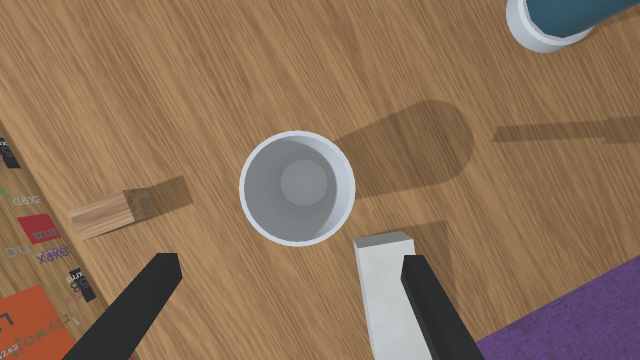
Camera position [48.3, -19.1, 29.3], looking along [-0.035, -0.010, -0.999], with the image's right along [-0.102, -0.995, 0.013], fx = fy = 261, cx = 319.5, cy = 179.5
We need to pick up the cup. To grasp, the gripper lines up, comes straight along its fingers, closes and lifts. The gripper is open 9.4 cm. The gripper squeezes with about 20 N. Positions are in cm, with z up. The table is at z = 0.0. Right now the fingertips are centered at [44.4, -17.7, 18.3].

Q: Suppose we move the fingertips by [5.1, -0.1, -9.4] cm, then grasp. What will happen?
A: It's held firmly, and lifts cleanly.

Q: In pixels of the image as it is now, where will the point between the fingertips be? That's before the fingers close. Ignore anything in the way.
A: [298, 157]

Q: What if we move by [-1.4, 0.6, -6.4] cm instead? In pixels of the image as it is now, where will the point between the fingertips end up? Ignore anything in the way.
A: [294, 252]

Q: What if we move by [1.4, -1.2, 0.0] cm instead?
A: [316, 229]

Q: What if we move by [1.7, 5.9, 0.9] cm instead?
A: [133, 246]

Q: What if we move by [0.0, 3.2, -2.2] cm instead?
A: [234, 256]
